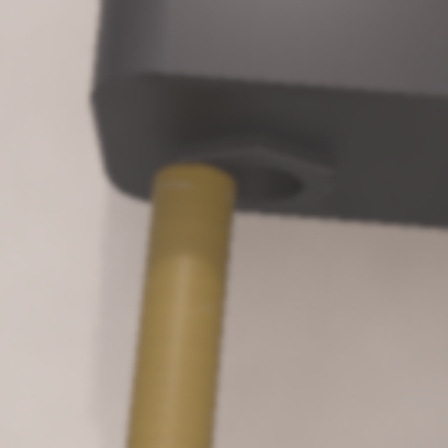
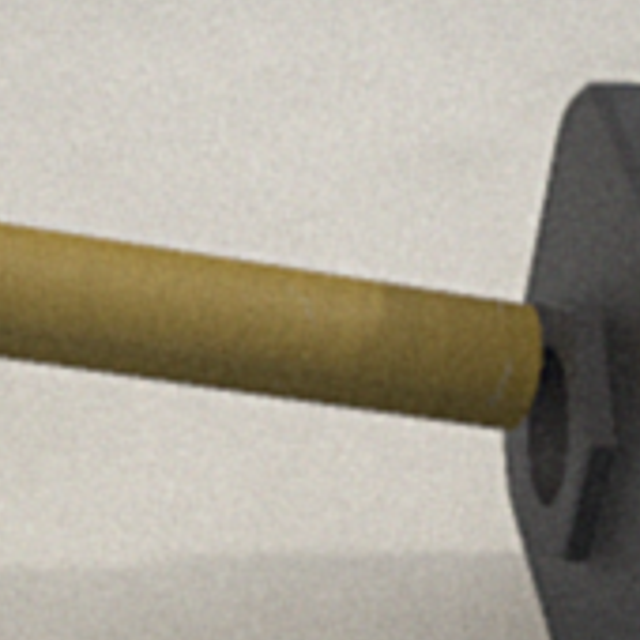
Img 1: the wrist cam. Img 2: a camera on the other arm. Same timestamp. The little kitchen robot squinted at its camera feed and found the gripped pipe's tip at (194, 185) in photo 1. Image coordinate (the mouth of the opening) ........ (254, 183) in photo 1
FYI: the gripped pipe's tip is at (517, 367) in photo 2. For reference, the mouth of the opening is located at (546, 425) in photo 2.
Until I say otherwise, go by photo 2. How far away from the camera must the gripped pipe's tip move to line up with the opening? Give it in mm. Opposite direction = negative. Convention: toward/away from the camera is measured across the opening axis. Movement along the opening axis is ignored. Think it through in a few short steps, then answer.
Photo 2: tip at (517, 367), opening at (546, 425)
Photo 1: tip at (194, 185), opening at (254, 183)
Let g be the gap along the axis, d the offset away from photo 2's camera, and s the offset downward in photo 2
s ≈ -5.5 mm
In photo 2 it looks 3.0 mm out along the axis: 0.97 g + 0.26 d = 3.0
In photo 1 it looks -9.2 mm across the axis (right is positive): -0.81 d + 0.59 s = -9.2
Solving: g = 1.1 mm, d = 7.4 mm
Answer: -7.4
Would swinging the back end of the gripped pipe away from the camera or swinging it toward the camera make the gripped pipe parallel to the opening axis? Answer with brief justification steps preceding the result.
If it were straight, the gripped pipe would be seen about 76° from end-on
It's seen about 71° from end-on
Its back end leans 76 - 71 = 5° toward the camera, so its tip points away from the camera
Answer: Away
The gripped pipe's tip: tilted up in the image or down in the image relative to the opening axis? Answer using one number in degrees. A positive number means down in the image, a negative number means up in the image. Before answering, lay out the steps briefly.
Tip at (517, 367)
30 mm back along its center line: (220, 323)
If it were straight, that would be at (213, 360)
The difference has a component of 36.7 px up in the image
At about 10.42 px/mm, that's 36.7 / 10.42 = 3.5 mm
Its back end leans asin(3.5 / 30) = 7° that way, so its tip points down in the image
Answer: 7
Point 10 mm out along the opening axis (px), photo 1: (249, 244)
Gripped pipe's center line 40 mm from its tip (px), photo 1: (171, 426)
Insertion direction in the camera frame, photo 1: [0.08, -0.98, 0.17]
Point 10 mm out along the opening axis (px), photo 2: (443, 423)
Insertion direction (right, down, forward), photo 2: [0.99, 0.03, 0.12]
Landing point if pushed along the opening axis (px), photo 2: (527, 367)
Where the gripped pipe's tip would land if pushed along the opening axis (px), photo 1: (195, 179)
